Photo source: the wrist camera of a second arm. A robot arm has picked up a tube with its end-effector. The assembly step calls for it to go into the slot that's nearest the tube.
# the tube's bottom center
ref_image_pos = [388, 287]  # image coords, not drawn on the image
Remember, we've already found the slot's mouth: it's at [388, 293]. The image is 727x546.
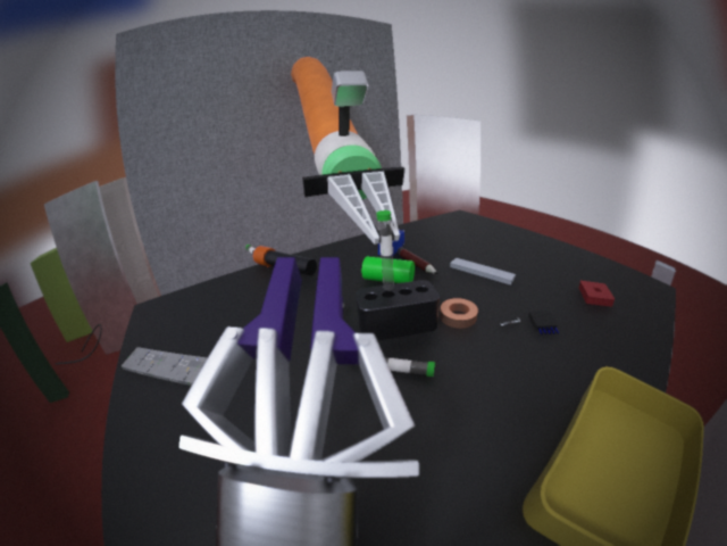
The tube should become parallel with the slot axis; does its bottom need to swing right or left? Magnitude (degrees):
1 deg left
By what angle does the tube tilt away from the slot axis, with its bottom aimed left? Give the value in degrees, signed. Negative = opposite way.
-1
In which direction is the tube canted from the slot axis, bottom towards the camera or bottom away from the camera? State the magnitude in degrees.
5 deg away
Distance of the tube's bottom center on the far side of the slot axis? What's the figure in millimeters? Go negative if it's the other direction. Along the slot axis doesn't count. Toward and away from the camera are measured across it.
0.2
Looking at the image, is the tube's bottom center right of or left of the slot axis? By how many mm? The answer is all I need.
0.7 mm right
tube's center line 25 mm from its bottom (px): [387, 265]
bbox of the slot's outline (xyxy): [381, 290, 394, 297]
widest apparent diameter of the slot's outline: 13 px
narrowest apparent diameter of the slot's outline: 7 px
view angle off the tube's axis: 55 deg
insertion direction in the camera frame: [0.07, 0.89, 0.45]
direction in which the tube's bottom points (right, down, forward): [0.10, 0.85, 0.52]
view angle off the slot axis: 59 deg
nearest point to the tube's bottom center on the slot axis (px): [388, 287]
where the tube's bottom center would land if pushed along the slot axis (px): [389, 293]
